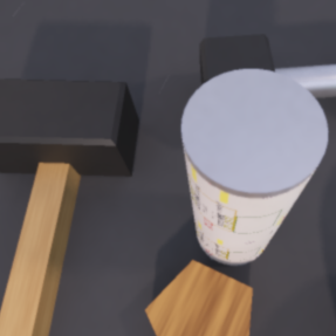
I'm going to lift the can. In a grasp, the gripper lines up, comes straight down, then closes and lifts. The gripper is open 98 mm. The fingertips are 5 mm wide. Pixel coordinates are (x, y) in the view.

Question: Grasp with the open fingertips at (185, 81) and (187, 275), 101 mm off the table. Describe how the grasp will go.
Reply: It slips out as the fingers close.
